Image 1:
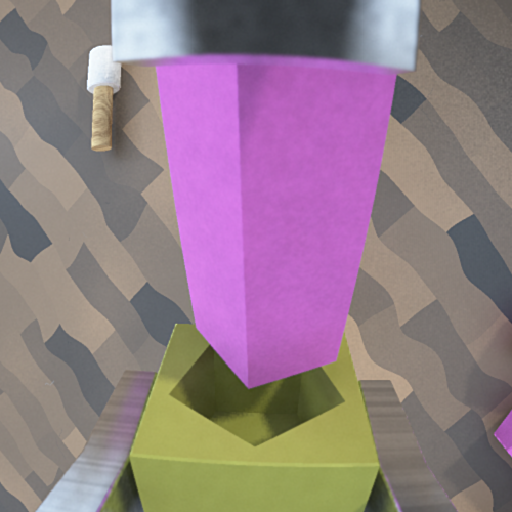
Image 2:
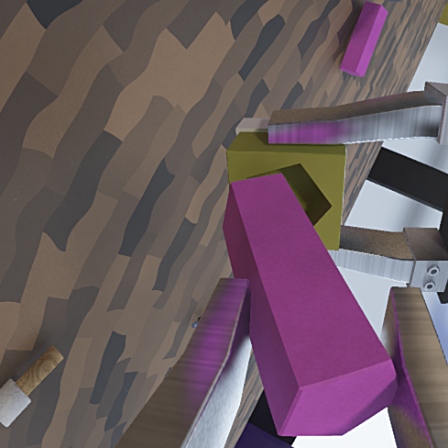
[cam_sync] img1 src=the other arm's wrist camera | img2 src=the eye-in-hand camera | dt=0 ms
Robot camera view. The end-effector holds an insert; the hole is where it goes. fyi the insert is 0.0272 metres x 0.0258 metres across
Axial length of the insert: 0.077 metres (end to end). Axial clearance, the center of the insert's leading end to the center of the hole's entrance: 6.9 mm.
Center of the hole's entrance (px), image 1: (257, 381)
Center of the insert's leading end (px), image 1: (270, 328)
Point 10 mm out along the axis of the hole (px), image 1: (259, 335)
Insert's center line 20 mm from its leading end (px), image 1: (273, 250)
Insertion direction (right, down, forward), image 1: [-0.03, 0.88, 0.48]
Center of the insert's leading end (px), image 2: (259, 207)
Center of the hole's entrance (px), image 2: (285, 204)
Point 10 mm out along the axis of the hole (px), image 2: (281, 218)
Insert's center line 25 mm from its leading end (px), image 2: (277, 250)
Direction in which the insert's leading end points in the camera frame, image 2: [-0.32, -0.54, 0.78]
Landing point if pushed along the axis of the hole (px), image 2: (262, 197)
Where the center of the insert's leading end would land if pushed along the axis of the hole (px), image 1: (269, 357)
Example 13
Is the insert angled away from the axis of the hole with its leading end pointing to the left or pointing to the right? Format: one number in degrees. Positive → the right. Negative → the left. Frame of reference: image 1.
1.0
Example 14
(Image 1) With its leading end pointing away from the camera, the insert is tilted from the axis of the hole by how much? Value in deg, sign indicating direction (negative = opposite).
21.1
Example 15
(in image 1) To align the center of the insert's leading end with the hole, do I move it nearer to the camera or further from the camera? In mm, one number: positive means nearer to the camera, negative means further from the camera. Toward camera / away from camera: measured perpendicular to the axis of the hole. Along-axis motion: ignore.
8
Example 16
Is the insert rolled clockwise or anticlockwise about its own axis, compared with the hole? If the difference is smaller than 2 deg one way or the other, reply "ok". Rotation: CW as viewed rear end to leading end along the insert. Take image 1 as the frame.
Clockwise
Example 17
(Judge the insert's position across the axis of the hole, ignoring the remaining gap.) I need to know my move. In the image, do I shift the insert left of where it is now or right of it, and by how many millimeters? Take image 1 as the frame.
Left of it, 2 mm
